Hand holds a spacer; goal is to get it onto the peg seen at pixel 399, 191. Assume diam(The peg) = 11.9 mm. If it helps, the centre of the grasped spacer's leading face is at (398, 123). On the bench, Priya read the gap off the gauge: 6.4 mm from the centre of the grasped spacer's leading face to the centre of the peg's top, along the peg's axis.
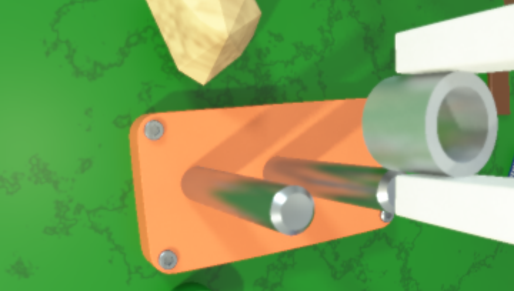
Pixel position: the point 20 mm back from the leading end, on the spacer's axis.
(458, 124)
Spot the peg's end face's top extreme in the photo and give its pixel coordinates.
(400, 175)
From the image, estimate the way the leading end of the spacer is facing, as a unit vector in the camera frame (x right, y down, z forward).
[-0.58, -0.01, 0.82]
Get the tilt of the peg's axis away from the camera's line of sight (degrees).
41 degrees
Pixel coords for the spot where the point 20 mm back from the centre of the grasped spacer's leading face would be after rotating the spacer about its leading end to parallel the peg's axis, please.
(458, 123)
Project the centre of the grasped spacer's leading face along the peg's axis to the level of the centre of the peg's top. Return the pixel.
(382, 123)
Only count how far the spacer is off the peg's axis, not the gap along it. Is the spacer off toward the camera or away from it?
toward
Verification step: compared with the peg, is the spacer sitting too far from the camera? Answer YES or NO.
NO
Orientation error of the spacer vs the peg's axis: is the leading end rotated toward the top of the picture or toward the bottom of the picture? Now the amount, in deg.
up, 1 degree
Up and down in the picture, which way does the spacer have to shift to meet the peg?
Down
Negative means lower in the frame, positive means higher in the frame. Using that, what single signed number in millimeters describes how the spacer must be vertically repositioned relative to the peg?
-17.1 mm
